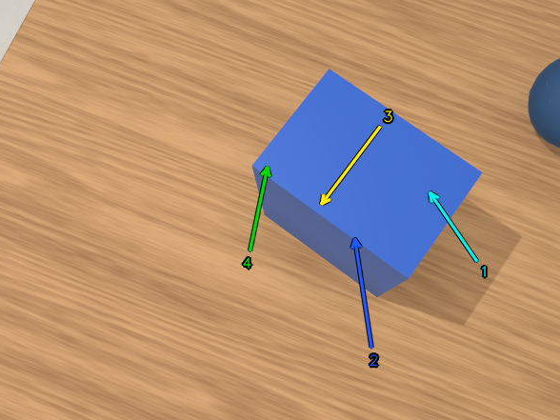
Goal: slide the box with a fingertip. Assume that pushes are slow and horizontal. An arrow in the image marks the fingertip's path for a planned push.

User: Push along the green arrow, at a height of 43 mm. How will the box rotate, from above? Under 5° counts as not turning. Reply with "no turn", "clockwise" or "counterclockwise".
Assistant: clockwise
